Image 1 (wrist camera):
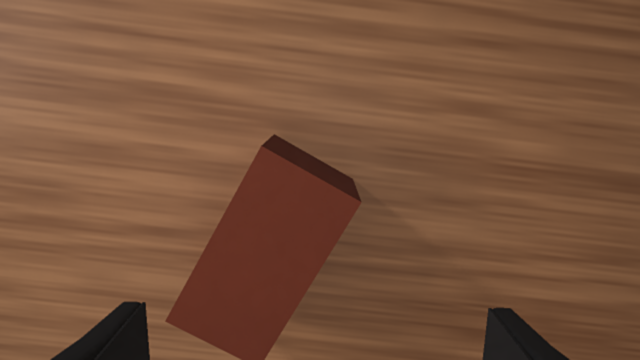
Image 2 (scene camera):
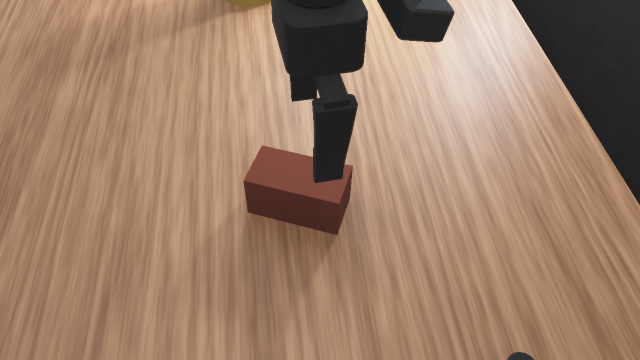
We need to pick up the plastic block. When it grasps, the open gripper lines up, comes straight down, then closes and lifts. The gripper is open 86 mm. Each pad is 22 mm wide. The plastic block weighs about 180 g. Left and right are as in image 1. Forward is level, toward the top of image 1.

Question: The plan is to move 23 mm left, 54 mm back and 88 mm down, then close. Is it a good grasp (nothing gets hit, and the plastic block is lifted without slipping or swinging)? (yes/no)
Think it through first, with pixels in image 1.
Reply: Open fingertips: (185, 333) and (359, 336)
Their height above the table: 30 mm
Way in: clear.
The fingers overlap it by 17 mm from their tips.
They meet a corner or a slope.
That's too steep for friction to hold.
Answer: no
